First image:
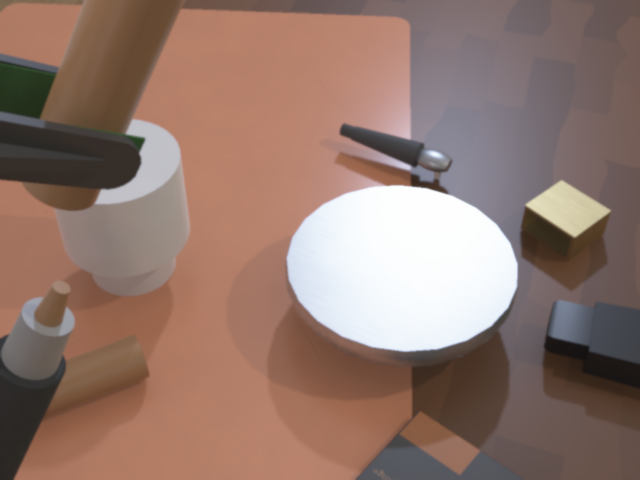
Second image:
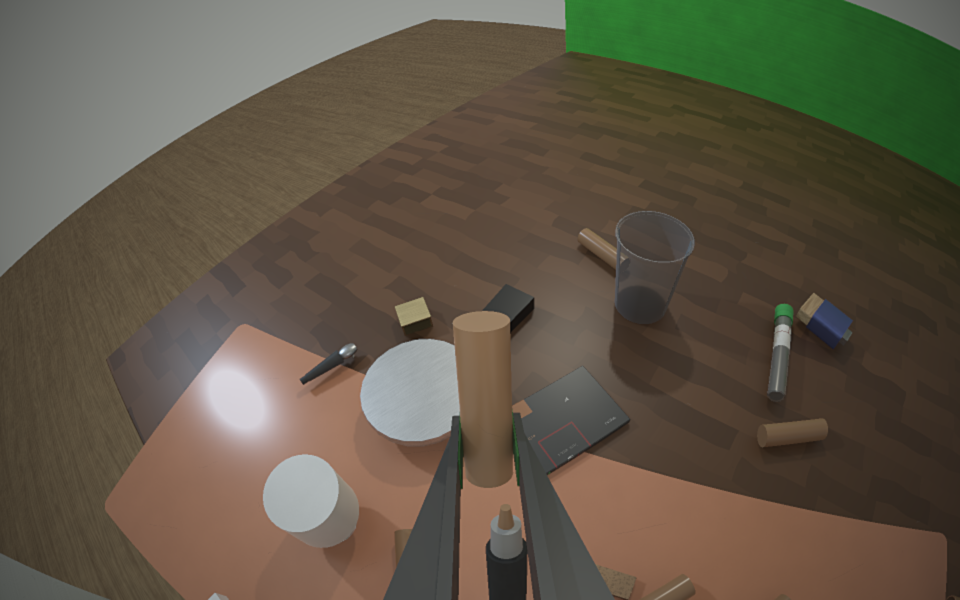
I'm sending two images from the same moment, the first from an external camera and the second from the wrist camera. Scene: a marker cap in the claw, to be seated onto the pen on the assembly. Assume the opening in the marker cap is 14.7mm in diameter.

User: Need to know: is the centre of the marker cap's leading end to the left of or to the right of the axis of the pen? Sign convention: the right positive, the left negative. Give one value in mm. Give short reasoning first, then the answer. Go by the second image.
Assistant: Leading end at (489, 472), pen at (505, 507)
Gap along the axis ≈ 24.9 mm
Pushed straight on, it lands at (491, 521)
Its miss has a component of 14.2 px to the left
Scale that way ≈ 2.58 px/mm
Offset = 14.2 / 2.58 = 5.5 mm
Final answer: -5.5
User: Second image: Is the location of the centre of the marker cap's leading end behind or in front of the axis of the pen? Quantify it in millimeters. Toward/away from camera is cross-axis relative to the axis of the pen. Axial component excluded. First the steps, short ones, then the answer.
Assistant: The second image: leading end at (489, 472), pen at (505, 507)
The first image: leading end at (59, 185), pen at (61, 287)
Let g be the gap along the axis, d the offset away from the second image's camera, and s the offset to the right in the second image
s ≈ -5.5 mm
In the second image it looks 12.5 mm out along the axis: 0.71 g + 0.7 d + 0.01 s = 12.5
In the first image it looks -9.0 mm across the axis (right is positive): 0.89 d + 0.45 s = -9.0
Solving: g = 24.9 mm, d = -7.3 mm
Final answer: in front, 7.3 mm
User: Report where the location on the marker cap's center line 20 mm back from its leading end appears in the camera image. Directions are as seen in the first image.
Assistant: (89, 111)
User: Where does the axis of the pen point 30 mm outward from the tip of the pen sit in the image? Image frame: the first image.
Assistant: (105, 188)
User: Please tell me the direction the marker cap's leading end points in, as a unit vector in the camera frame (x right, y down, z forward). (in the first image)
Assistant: [-0.46, 0.72, 0.52]
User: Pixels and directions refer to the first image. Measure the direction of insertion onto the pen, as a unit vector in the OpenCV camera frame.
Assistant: [-0.46, 0.72, 0.52]
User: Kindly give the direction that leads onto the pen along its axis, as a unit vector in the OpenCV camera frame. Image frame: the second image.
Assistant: [0.05, 0.95, 0.32]
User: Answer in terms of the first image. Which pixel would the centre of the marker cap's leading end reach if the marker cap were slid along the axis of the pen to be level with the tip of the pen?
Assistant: (25, 267)
